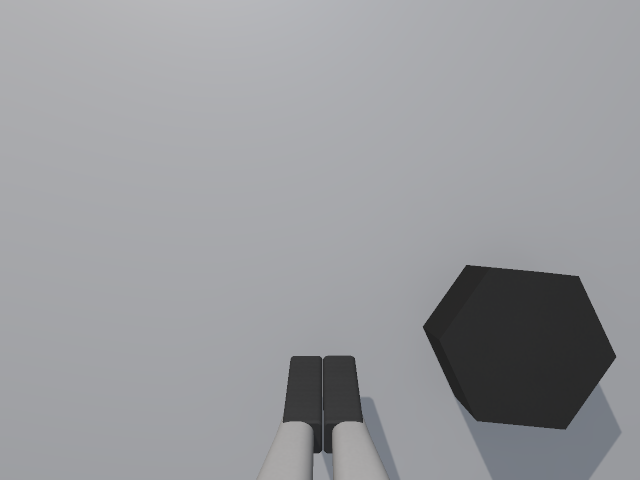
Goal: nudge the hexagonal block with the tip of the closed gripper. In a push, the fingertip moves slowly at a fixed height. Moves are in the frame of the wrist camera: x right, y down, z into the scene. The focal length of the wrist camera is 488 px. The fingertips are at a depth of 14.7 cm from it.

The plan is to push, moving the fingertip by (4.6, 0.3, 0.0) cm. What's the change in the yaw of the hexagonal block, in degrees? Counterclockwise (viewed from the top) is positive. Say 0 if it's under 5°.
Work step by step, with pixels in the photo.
The push goes from (322, 368) to (474, 379).
In the photo, it goes mostly right.
The center of mass is at (511, 340).
The push's line passes below the center of mass.
Pushing right, below the center of mass, turns it counterclockwise.
Answer: 20

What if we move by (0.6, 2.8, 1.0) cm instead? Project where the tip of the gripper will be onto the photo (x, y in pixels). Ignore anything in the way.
(341, 446)

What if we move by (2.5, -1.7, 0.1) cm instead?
(404, 310)
